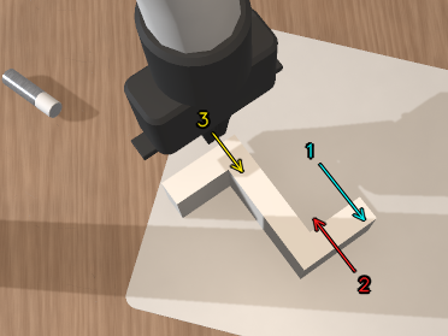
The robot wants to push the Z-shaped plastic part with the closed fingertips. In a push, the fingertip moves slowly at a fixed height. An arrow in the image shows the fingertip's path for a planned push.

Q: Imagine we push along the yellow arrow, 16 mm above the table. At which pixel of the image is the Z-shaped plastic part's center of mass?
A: (268, 207)

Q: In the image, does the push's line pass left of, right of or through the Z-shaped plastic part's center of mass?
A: Through it

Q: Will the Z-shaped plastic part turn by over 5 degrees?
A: No
